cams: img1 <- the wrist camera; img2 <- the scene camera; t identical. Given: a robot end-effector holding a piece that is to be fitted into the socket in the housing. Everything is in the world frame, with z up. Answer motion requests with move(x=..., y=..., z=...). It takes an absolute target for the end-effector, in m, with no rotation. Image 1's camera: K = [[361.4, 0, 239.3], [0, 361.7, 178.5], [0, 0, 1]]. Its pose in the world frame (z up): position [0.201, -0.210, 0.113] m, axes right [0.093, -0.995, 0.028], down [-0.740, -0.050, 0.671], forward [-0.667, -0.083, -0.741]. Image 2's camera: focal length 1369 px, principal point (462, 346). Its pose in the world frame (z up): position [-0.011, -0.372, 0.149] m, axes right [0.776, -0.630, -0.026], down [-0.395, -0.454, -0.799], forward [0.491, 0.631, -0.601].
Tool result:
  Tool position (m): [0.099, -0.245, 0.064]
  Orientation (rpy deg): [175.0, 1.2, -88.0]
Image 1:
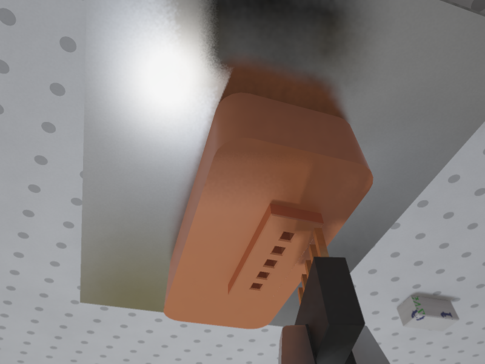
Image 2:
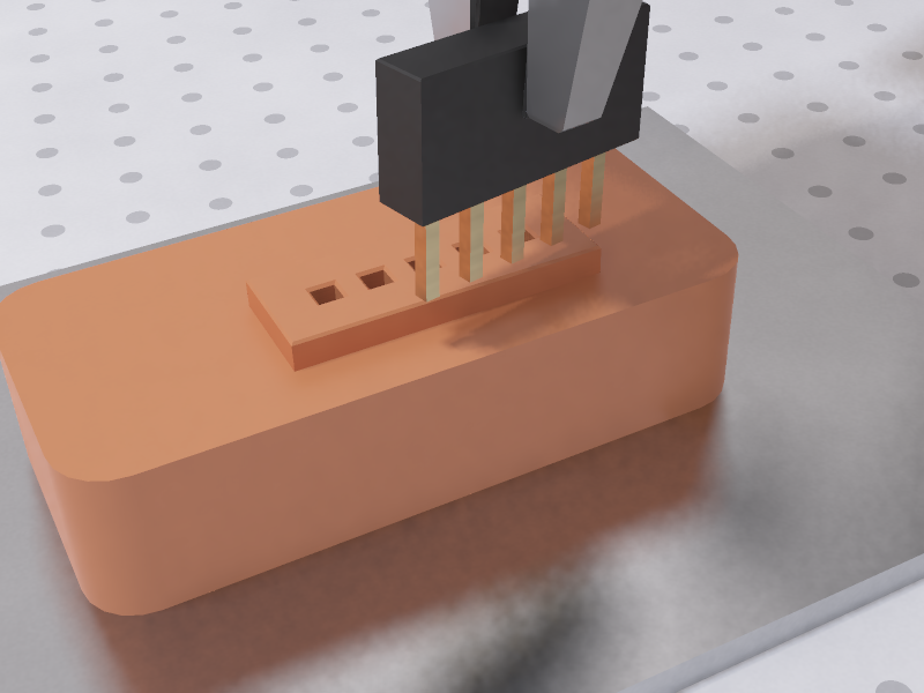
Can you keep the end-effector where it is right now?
move(x=0.099, y=-0.245, z=0.064)
